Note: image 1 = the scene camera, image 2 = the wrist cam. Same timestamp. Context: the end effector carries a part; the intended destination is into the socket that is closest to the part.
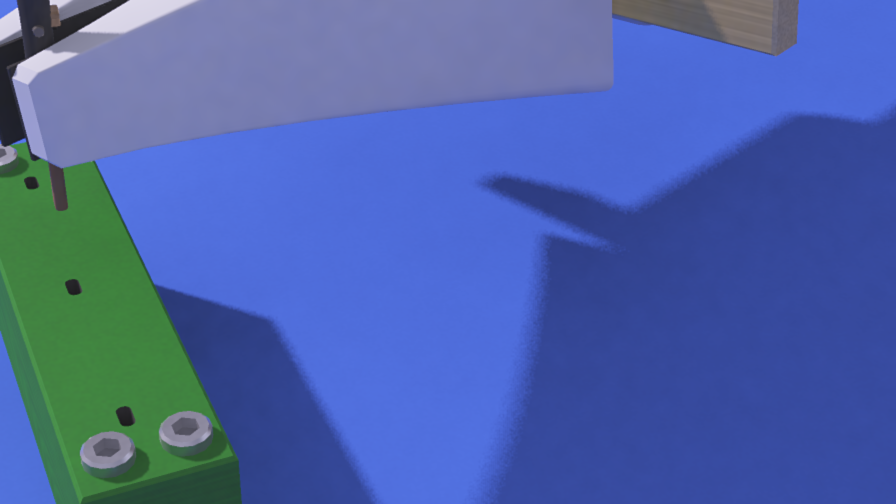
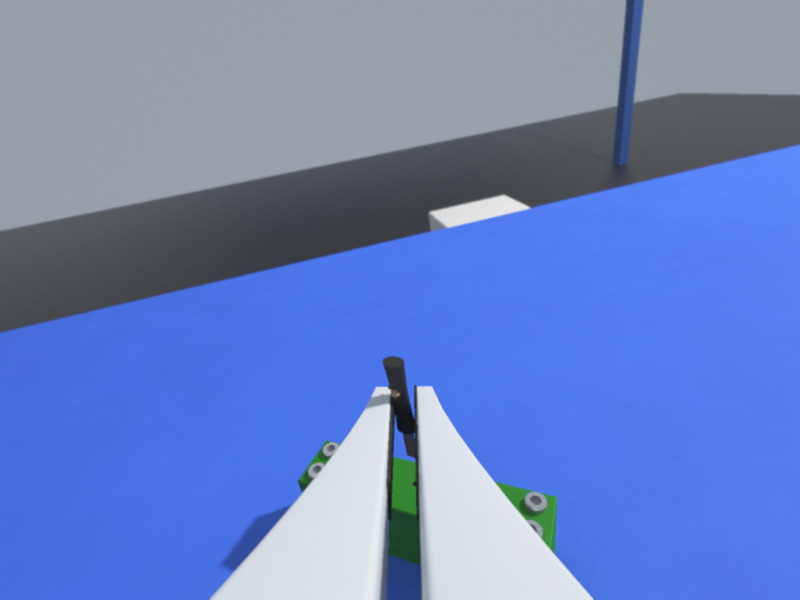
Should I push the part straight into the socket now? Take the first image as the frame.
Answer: Not yet. Twist the part 5° anticlockwise, as seen from its top. Then slide it straight in.
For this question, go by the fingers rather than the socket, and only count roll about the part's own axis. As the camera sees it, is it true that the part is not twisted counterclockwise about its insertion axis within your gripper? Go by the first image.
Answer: Yes
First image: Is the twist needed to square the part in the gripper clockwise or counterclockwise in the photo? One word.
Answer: counterclockwise
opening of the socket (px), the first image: [73, 287]
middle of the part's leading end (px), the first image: [60, 204]
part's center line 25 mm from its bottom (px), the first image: [37, 31]
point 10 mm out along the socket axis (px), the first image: [64, 226]
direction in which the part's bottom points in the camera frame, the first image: [-0.04, 0.82, 0.57]
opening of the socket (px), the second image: [418, 484]
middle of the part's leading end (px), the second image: [412, 454]
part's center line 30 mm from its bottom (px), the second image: [396, 379]
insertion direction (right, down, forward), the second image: [0.15, 0.87, 0.48]
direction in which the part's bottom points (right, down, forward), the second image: [0.16, 0.86, 0.48]
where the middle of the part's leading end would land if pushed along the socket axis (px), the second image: [418, 484]
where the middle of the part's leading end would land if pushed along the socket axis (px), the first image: [73, 287]
